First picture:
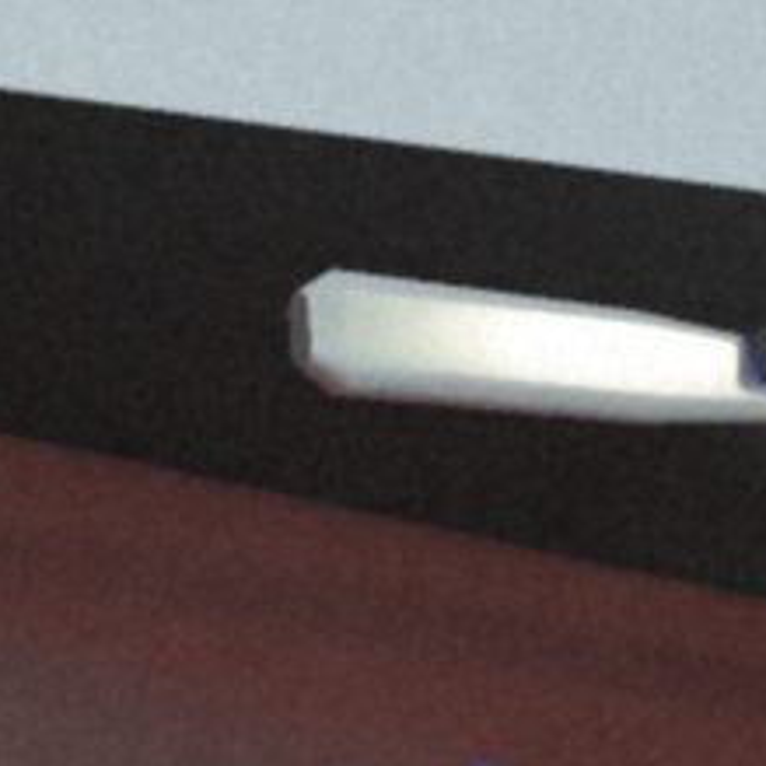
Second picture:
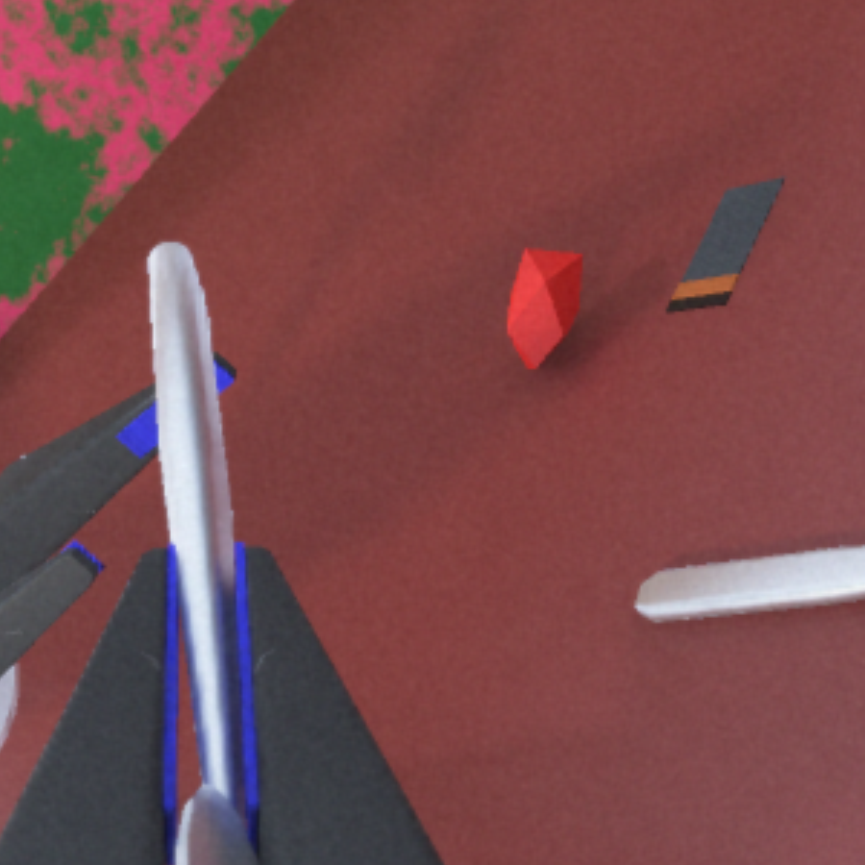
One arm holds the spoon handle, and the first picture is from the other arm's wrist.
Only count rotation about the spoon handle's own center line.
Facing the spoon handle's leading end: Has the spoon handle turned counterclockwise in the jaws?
No
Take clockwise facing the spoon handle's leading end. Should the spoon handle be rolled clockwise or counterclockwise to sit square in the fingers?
Counterclockwise
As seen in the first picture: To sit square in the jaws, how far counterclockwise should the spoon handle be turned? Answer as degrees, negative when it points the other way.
+15
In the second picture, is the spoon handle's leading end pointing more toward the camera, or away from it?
Away
